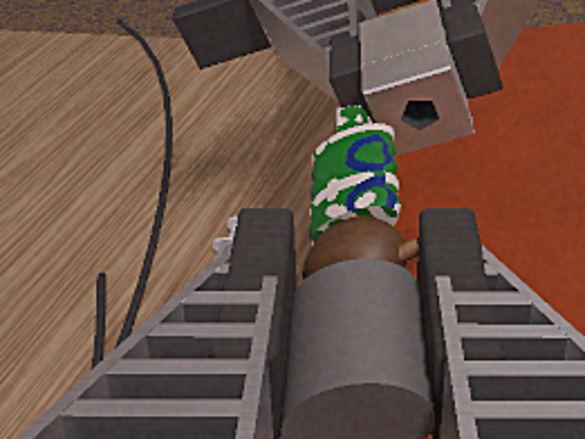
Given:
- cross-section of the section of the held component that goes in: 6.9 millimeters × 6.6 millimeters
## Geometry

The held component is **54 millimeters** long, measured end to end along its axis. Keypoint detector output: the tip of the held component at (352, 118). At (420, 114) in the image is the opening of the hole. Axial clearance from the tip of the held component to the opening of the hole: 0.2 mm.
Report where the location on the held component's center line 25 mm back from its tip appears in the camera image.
(354, 226)
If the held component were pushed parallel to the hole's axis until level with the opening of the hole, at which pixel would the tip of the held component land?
(352, 118)
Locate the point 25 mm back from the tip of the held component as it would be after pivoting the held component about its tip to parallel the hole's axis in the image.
(354, 226)
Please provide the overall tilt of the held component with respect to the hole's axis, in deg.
0
